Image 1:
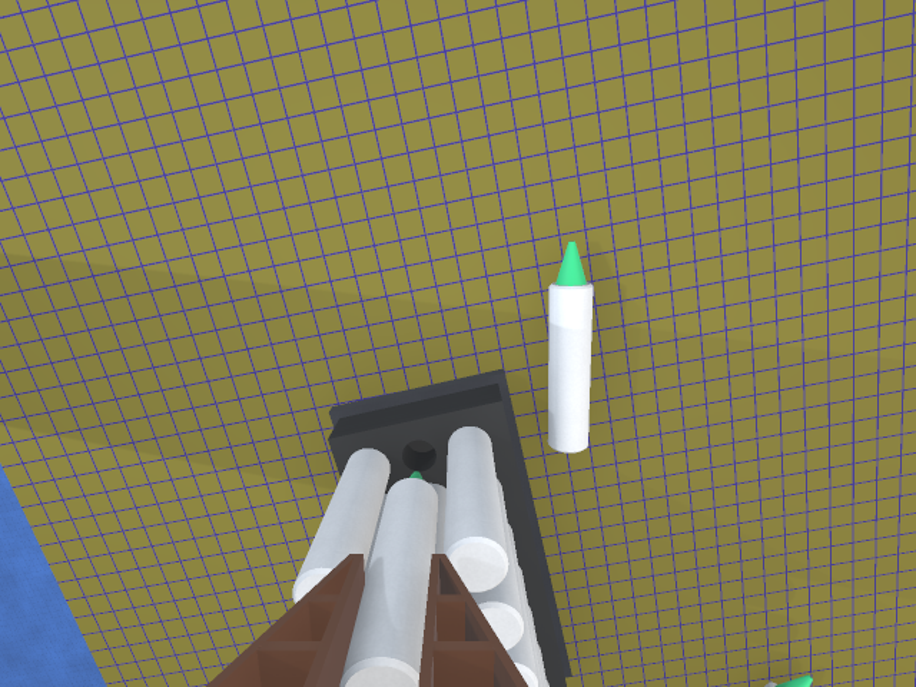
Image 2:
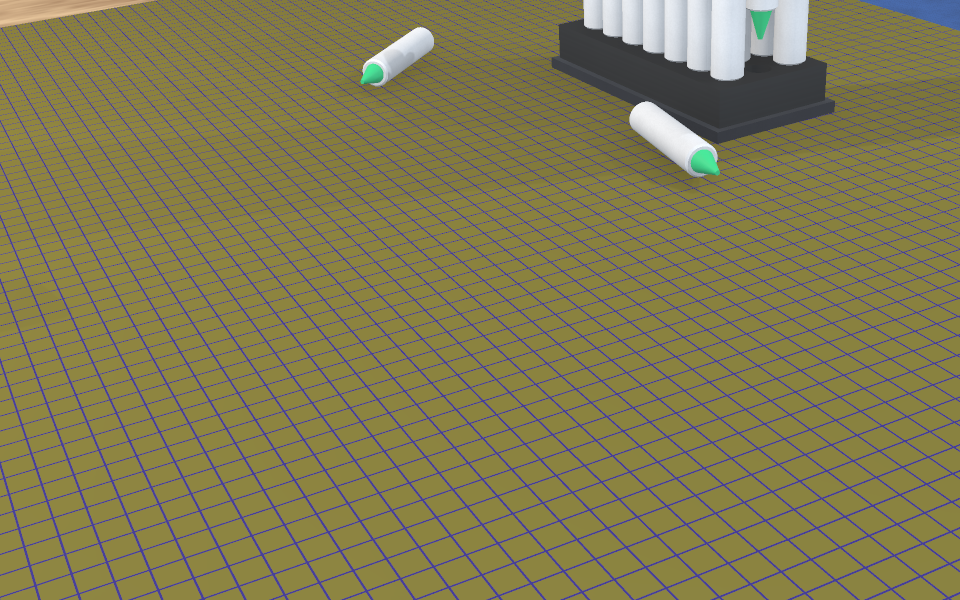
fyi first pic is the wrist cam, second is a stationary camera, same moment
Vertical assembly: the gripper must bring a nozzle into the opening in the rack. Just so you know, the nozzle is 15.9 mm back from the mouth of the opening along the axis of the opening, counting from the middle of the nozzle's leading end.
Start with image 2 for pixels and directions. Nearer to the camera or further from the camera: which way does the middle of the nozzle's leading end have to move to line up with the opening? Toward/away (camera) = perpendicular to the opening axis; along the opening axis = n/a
further

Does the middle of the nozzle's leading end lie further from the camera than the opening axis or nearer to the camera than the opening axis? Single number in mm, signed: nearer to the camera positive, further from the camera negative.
+1.2
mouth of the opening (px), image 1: [419, 456]
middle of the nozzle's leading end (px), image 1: [416, 474]
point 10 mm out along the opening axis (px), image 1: [417, 468]
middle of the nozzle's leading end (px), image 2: [760, 38]
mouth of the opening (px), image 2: [758, 68]
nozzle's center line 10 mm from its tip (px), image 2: [760, 19]
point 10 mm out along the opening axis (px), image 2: [759, 49]
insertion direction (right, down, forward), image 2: [0.06, 0.88, 0.46]
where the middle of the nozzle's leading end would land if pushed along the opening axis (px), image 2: [759, 69]
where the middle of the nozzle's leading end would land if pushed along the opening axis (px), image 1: [419, 453]

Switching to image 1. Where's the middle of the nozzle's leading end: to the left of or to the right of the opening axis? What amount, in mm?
0.1 mm right

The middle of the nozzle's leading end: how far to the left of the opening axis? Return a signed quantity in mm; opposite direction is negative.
-0.1
